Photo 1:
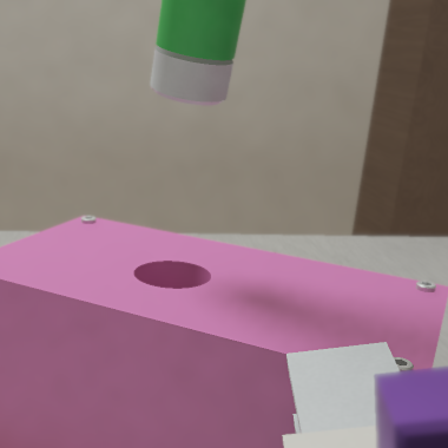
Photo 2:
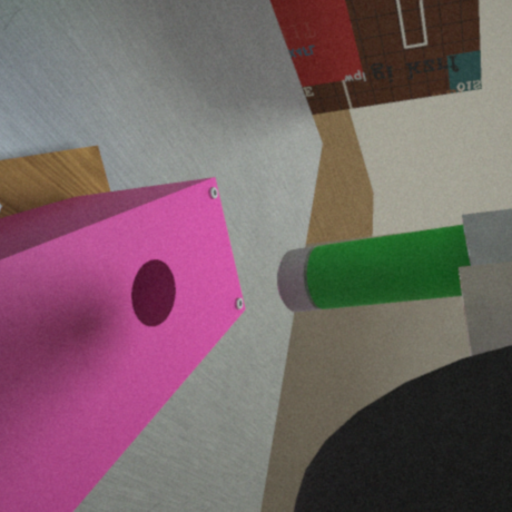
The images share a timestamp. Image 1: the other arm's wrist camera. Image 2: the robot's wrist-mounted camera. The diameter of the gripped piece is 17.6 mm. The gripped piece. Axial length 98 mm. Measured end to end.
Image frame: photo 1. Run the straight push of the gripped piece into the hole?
No. Tilt the gripped piece's back end 7 degrees left and 9 degrees away from the camera, pivoting on its leading end. Move the gripped piece 1 mm left. Then slide it straight in.
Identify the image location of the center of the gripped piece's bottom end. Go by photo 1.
[187, 95]
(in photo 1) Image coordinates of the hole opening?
[172, 273]
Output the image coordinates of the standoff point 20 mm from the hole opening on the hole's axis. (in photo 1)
[176, 196]
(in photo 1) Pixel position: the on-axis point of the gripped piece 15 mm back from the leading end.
[199, 24]
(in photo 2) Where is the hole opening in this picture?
[155, 292]
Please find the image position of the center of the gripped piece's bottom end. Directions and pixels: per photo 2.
[292, 280]
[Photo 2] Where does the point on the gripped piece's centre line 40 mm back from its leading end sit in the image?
[426, 264]
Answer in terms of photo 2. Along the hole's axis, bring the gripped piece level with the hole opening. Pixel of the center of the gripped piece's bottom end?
[152, 295]
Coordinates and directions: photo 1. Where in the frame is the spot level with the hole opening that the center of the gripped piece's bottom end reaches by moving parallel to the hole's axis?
[178, 274]
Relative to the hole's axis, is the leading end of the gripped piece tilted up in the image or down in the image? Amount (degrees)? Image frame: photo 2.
Down, 1 degree
